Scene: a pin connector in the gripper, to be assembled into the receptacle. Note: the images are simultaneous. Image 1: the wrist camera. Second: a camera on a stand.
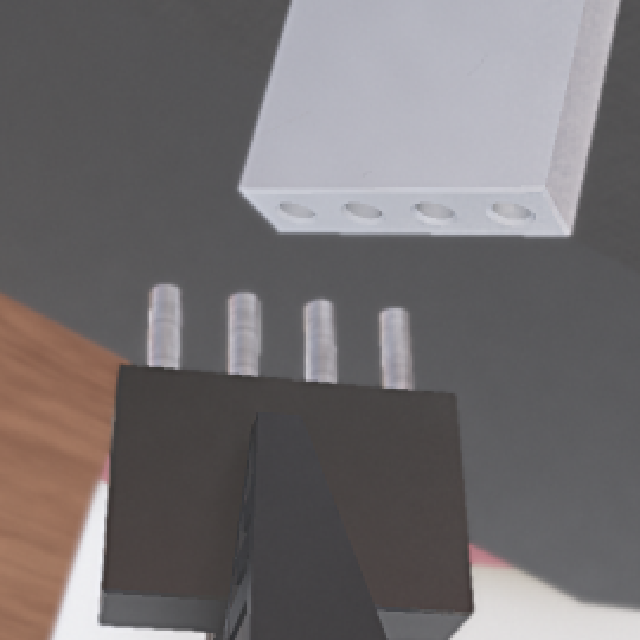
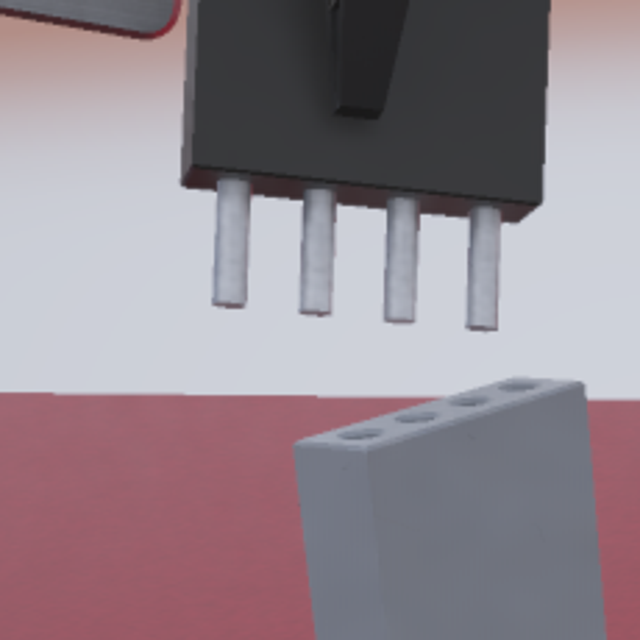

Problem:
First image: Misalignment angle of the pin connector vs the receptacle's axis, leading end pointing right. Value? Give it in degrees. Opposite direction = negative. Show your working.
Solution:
Leading end at (282, 304)
10 mm back along its center line: (282, 387)
If it were straight, that would be at (258, 394)
The difference has a component of 22.6 px right
At about 9.93 px/mm, that's 22.6 / 9.93 = 2.3 mm
Its tail end leans asin(2.3 / 10) = 13° that way, so its leading end points left
So: -13

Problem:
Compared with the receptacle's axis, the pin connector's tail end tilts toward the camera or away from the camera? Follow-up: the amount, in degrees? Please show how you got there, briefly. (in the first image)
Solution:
If it were straight, the pin connector would be seen about 70° from end-on
It's seen about 55° from end-on
Its tail end leans 70 - 55 = 15° toward the camera, so its leading end points away from the camera
So: toward, 15 degrees

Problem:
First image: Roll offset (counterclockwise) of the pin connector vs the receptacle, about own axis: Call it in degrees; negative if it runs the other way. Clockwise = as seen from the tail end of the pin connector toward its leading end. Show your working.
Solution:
Across its leading end, its midline runs from (153, 291) to (407, 317)
Matched to the receptacle, that would run from (170, 336) to (403, 270)
So it's rolled about 36° clockwise
So: -36

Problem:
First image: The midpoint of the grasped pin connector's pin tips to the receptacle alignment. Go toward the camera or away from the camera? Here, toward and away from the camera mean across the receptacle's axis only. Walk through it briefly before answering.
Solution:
The first image: leading end at (282, 304), receptacle at (397, 214)
The second image: leading end at (357, 317), receptacle at (444, 409)
Let g be the gap along the axis, d the offset away from the first image's camera, and s the offset to the right in the first image
s ≈ -9.2 mm
In the first image it looks 11.7 mm out along the axis: 0.91 g + 0.42 d + 0.02 s = 11.7
In the second image it looks 9.3 mm out along the axis: 0.98 g - 0.17 d + 0.06 s = 9.3
Solving: g = 10.9 mm, d = 4.7 mm
So: toward

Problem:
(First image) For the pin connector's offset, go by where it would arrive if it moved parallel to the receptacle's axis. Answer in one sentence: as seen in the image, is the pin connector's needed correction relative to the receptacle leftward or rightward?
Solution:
Its needed correction is rightward.

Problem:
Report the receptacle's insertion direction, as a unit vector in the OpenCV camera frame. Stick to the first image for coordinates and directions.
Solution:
[0.25, -0.94, 0.24]

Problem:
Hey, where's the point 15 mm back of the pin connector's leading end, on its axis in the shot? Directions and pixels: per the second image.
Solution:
(363, 160)

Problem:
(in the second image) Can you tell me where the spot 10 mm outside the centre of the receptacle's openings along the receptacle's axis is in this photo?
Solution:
(434, 308)

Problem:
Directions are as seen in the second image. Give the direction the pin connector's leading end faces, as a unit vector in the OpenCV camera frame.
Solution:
[-0.03, 1.00, -0.04]

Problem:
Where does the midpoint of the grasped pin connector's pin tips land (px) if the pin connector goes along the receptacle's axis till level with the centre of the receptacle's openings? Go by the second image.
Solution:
(369, 430)

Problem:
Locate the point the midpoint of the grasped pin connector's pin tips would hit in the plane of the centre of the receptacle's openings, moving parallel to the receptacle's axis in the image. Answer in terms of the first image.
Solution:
(307, 211)
